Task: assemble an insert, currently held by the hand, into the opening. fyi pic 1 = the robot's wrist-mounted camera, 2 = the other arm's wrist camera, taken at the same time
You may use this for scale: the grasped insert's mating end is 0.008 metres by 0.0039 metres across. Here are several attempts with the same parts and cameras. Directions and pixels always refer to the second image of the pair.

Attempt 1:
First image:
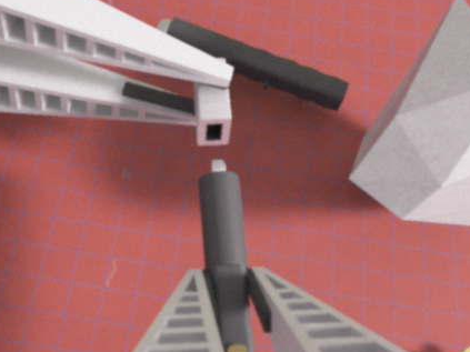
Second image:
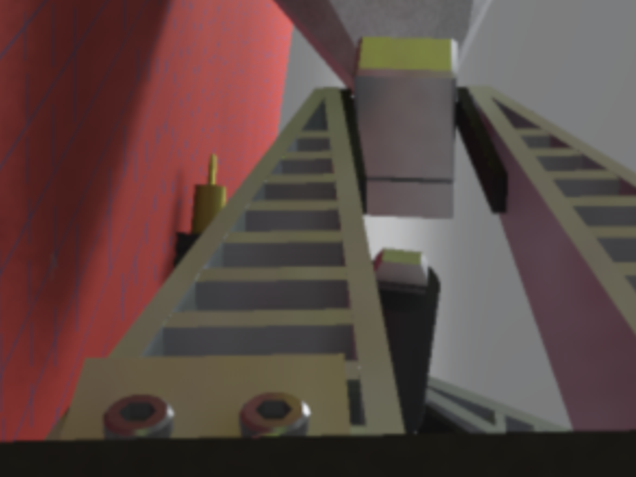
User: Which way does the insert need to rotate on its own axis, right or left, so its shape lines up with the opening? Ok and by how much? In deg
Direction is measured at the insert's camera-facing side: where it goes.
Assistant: 0 degrees
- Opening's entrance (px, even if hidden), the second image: (405, 195)

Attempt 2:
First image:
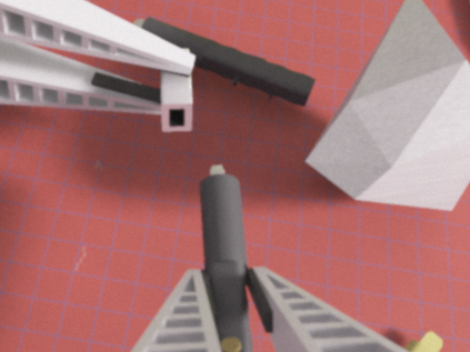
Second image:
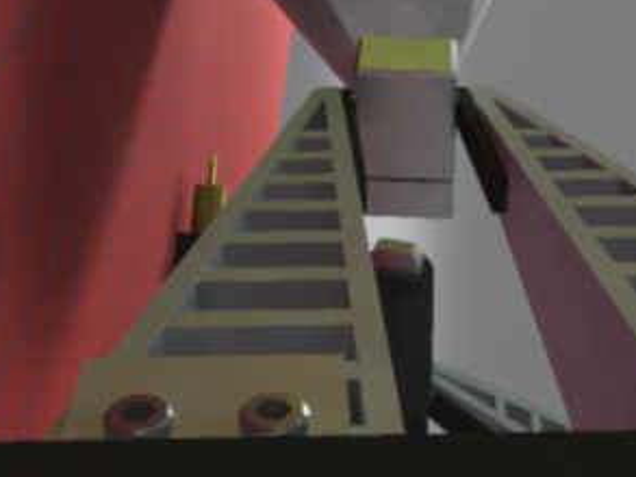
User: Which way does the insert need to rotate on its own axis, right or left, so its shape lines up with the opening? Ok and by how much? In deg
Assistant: Right, 11 degrees
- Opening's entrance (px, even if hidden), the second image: (405, 195)

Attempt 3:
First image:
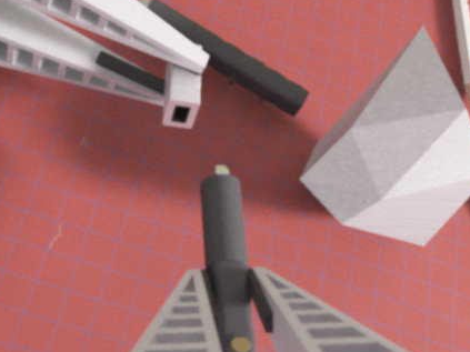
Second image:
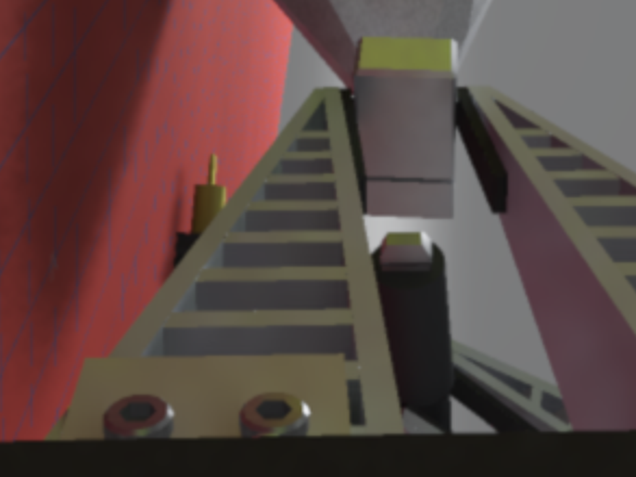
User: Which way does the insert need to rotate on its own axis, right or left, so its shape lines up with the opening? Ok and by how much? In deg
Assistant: 0 degrees
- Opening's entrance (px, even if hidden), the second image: (405, 195)

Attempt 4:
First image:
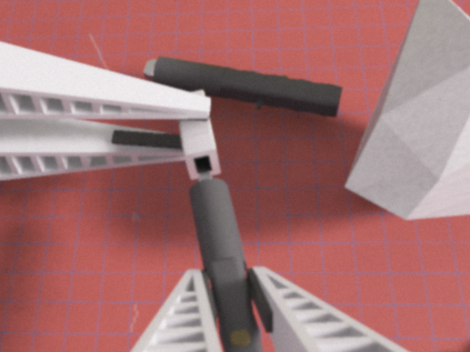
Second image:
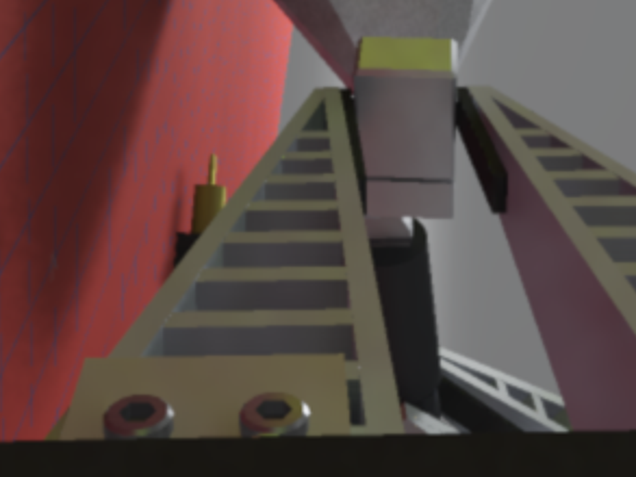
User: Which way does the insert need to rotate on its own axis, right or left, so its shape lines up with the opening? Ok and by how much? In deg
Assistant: Left, 1 degree
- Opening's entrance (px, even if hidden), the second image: (405, 195)

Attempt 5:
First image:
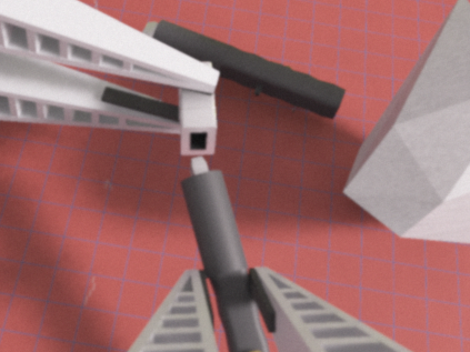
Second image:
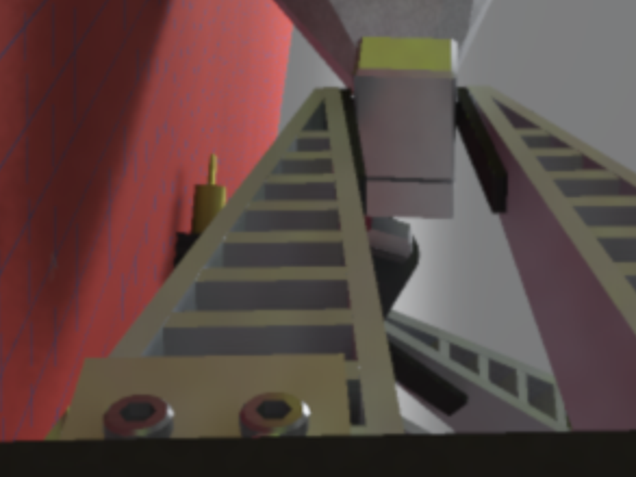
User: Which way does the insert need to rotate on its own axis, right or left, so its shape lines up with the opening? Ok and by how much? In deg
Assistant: 0 degrees
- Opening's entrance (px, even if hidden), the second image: (405, 195)

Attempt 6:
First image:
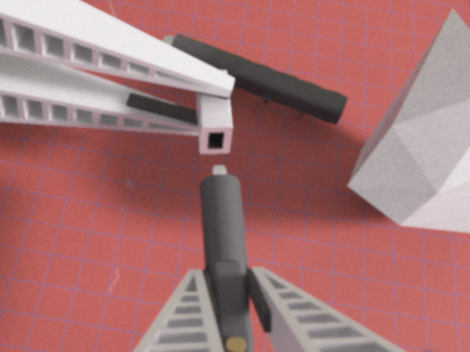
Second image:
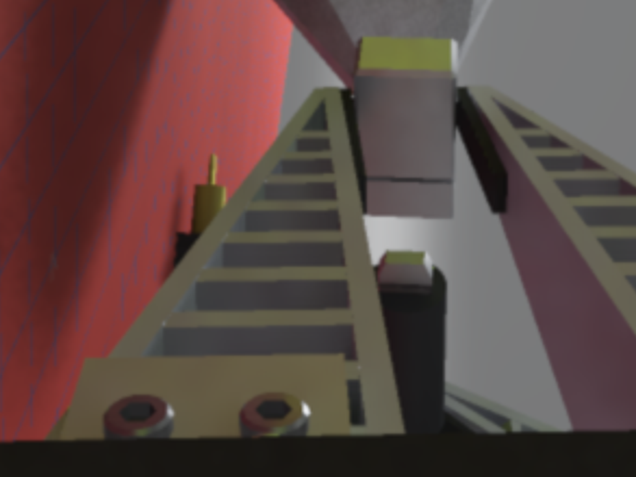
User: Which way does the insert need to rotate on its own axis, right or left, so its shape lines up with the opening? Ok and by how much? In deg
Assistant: 0 degrees
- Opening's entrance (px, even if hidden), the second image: (405, 195)
